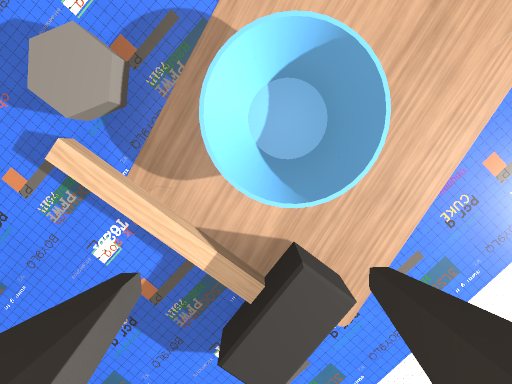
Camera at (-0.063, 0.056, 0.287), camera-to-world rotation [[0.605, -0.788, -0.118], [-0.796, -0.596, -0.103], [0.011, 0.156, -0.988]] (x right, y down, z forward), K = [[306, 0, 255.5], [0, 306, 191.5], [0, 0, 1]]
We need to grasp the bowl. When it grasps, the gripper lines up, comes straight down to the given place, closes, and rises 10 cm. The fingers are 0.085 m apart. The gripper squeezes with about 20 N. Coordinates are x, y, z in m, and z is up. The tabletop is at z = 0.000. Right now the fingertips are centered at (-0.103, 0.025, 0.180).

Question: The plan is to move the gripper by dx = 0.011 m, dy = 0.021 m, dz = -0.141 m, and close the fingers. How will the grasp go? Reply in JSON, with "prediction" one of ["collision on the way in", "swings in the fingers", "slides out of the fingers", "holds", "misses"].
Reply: {"prediction": "swings in the fingers"}

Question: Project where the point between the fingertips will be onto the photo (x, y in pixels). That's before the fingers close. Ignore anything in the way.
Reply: (241, 178)

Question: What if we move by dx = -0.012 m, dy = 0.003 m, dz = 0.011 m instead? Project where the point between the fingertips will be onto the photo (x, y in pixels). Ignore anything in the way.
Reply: (226, 315)

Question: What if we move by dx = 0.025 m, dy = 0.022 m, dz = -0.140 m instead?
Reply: (251, 164)
